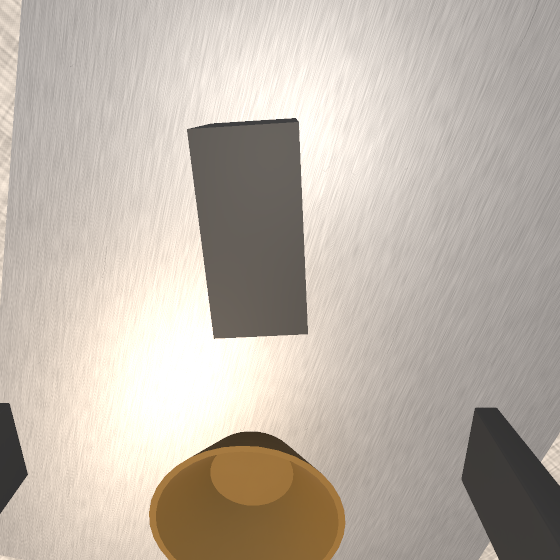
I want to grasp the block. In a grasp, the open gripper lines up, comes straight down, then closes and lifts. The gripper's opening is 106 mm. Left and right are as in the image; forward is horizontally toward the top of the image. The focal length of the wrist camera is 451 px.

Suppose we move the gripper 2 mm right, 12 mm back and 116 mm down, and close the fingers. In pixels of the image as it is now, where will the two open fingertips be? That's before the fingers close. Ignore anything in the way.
[160, 296] and [378, 297]

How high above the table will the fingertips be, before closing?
8 mm

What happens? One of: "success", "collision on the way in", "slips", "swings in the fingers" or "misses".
success

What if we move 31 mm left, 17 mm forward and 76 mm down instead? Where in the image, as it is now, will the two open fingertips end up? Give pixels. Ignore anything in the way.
[38, 265] and [316, 266]

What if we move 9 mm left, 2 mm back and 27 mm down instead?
[41, 382] and [401, 385]

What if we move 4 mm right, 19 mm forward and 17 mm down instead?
[56, 334] and [469, 338]

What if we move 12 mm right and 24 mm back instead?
[83, 514] and [500, 520]

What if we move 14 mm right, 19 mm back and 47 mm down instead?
[143, 392] and [448, 395]
